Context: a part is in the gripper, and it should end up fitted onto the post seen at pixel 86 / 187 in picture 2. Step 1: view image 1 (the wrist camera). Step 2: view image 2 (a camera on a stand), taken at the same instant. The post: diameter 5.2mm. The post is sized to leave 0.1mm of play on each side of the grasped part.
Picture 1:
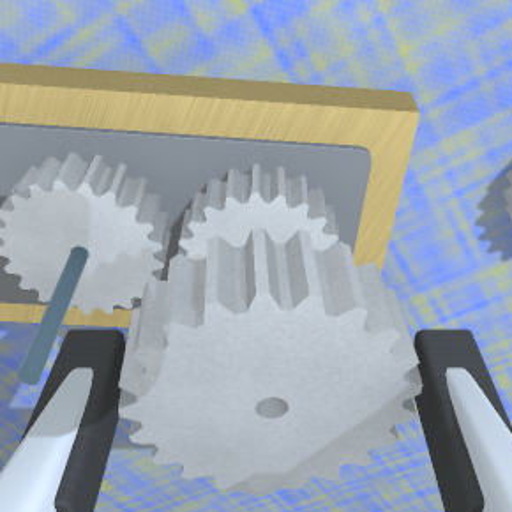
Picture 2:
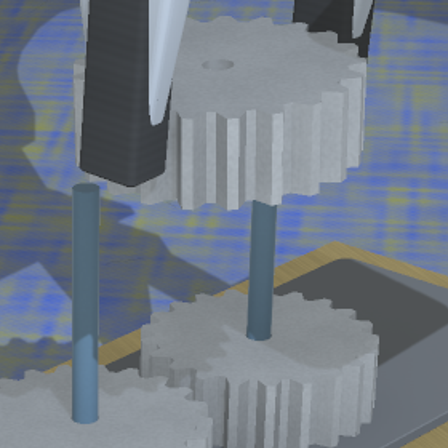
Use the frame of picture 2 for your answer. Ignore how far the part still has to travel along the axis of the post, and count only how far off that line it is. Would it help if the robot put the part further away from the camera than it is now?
Yes
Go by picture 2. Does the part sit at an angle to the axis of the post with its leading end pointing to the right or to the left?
right
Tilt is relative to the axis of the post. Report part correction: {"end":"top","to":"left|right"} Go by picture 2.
{"end":"top","to":"right"}
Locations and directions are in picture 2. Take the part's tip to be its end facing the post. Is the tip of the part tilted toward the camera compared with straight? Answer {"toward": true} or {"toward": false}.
{"toward": false}
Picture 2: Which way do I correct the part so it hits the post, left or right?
left
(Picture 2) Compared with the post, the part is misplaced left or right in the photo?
Right
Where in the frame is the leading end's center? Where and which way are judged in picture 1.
(266, 339)
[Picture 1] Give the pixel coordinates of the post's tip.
(256, 388)
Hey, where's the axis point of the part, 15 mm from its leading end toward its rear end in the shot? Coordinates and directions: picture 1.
(271, 403)
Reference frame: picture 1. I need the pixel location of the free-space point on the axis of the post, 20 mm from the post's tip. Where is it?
(255, 462)
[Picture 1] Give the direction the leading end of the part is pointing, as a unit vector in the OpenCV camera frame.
[-0.06, -0.62, 0.78]
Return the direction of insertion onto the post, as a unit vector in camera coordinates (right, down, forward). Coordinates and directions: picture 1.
[0.00, -0.63, 0.78]
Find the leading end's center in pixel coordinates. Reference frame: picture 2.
(217, 152)
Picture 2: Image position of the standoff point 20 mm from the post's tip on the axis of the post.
(86, 84)
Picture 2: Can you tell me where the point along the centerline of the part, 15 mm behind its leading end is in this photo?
(217, 70)
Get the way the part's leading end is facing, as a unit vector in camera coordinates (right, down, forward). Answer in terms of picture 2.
[0.07, 0.86, 0.51]
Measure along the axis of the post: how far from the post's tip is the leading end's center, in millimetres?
14.6 mm
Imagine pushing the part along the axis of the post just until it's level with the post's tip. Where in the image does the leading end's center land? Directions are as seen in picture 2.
(215, 230)
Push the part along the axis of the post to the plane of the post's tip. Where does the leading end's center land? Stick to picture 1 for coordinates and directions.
(267, 288)
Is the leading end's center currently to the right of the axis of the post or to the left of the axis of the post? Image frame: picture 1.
right
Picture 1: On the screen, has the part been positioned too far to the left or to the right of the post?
It has been positioned too far to the right.
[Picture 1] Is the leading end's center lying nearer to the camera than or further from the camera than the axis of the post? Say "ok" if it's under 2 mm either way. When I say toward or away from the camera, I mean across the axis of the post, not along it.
nearer
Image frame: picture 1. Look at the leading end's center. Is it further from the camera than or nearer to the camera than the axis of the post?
nearer
